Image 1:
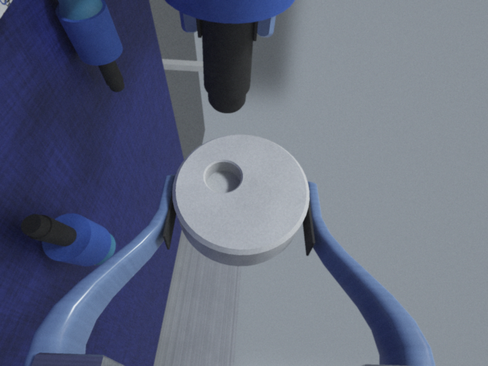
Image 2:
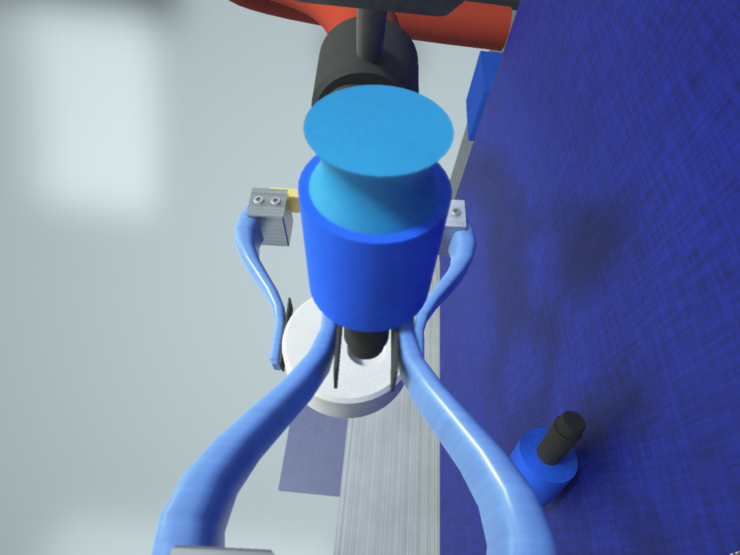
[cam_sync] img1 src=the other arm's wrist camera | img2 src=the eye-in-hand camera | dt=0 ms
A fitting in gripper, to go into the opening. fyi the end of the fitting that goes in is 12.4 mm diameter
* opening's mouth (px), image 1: (223, 176)
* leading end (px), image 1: (226, 101)
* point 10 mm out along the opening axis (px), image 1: (222, 161)
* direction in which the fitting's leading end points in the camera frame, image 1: [-0.06, 0.52, 0.85]
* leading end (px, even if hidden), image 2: (365, 344)
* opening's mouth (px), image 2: (366, 348)
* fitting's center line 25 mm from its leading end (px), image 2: (368, 303)
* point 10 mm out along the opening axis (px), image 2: (367, 335)
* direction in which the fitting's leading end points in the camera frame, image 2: [-0.04, 0.60, 0.80]
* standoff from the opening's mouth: 26.4 mm
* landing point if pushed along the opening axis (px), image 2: (362, 379)
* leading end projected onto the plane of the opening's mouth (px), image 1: (227, 148)

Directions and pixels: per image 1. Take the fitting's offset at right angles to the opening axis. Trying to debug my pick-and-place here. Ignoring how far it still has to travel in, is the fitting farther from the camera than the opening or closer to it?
Farther

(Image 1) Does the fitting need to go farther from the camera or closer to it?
Closer to the camera, by 13.0 mm.

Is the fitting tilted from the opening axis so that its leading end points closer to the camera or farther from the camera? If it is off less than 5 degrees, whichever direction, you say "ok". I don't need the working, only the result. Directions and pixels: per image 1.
ok

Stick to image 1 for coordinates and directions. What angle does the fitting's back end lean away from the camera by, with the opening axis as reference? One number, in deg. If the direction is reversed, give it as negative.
1

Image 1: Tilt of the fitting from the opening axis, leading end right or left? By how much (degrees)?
1 degree left

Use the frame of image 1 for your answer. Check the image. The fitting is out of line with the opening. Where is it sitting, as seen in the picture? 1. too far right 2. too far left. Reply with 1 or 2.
1

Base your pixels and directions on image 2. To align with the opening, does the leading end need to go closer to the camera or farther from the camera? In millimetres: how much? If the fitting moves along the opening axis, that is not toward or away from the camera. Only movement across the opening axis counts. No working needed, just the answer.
13.1 mm farther
